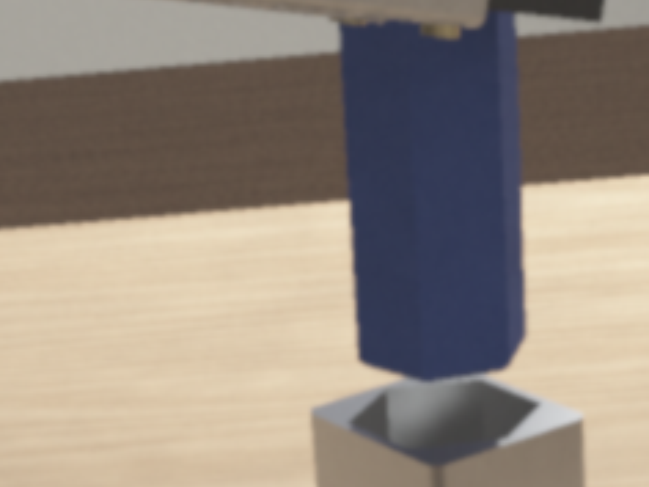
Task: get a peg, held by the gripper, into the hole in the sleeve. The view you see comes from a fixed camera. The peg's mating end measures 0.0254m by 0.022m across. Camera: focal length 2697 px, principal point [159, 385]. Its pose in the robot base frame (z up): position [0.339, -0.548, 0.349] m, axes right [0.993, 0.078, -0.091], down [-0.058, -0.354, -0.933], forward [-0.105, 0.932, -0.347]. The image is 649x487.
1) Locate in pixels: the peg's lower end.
[442, 355]

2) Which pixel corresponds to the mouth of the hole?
[444, 413]

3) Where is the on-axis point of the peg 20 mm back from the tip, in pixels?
[436, 222]

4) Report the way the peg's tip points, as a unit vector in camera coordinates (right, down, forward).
[0.08, 0.94, 0.34]

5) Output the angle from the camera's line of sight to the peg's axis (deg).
70.5

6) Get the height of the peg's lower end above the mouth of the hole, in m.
0.0071

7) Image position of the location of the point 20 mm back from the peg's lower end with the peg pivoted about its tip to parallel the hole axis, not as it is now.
[435, 222]

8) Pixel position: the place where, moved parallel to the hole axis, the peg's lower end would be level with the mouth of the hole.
[445, 401]

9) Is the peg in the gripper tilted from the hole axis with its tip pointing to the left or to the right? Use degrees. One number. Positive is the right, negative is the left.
-0.7

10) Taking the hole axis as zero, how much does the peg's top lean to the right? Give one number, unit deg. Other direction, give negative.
0.7

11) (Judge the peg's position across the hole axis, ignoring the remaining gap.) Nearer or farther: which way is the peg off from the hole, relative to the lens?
Farther

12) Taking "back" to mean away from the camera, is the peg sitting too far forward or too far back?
too far back

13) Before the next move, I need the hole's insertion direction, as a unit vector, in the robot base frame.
[0.00, 0.00, -1.00]

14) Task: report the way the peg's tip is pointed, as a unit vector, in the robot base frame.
[-0.01, -0.01, -1.00]

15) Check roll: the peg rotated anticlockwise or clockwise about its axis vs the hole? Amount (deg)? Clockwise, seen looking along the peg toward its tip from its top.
10.3 deg anticlockwise

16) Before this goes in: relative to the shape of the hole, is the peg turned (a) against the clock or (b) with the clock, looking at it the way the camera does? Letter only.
a

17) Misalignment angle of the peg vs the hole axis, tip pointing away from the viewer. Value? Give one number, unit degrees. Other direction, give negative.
-0.7

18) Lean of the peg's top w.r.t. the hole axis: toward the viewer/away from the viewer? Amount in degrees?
0.7 deg away

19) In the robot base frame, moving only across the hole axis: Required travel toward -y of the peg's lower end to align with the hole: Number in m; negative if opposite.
0.0044
